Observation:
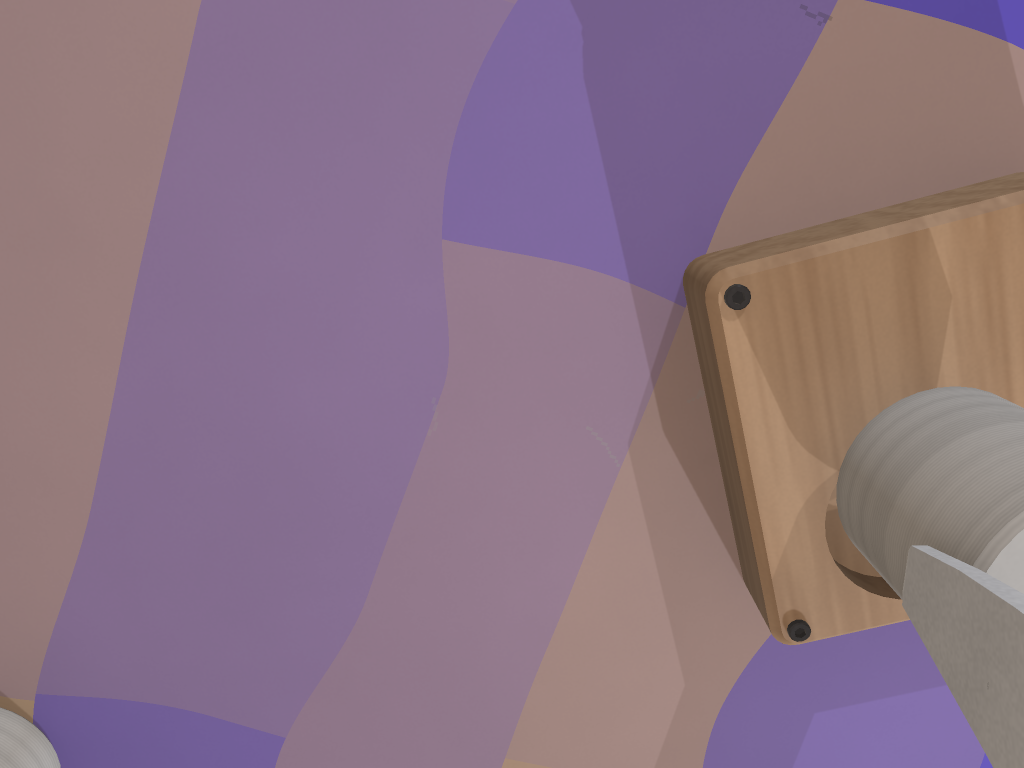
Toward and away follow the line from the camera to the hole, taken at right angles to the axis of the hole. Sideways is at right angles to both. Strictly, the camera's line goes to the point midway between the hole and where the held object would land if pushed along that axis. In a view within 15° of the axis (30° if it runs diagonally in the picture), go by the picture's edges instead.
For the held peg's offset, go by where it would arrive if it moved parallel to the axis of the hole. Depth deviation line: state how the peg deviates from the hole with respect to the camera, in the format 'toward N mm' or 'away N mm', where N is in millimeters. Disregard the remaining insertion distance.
toward 9 mm
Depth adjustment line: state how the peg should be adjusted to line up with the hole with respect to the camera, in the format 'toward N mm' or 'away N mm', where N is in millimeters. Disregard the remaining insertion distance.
away 9 mm
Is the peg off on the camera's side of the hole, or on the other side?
the camera's side
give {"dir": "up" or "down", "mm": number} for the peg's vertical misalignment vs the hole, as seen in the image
{"dir": "up", "mm": 7}
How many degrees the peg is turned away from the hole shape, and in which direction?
14.8° clockwise
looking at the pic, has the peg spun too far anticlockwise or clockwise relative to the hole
clockwise
